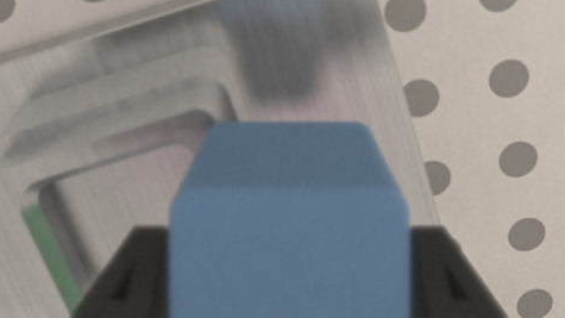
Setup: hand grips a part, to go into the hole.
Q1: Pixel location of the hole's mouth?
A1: (136, 239)
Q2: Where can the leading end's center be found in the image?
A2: (289, 204)
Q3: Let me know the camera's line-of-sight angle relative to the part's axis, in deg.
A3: 20 degrees
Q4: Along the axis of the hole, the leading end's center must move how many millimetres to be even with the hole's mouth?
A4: 6 mm
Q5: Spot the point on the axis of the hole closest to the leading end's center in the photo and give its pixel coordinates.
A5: (130, 265)
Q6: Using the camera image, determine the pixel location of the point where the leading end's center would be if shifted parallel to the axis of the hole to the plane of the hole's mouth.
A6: (285, 181)
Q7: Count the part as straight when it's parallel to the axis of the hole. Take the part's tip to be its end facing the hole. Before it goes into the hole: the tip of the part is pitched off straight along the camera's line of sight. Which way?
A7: Away from the lens
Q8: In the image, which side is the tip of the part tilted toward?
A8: Right
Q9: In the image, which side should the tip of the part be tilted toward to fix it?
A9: Left
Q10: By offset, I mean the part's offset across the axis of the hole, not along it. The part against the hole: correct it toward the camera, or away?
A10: away
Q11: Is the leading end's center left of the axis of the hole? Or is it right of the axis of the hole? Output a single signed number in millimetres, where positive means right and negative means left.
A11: +22
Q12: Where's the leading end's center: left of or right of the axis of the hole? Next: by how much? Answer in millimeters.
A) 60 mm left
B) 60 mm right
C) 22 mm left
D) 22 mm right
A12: D
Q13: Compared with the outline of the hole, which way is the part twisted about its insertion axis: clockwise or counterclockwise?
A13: It's twisted clockwise.
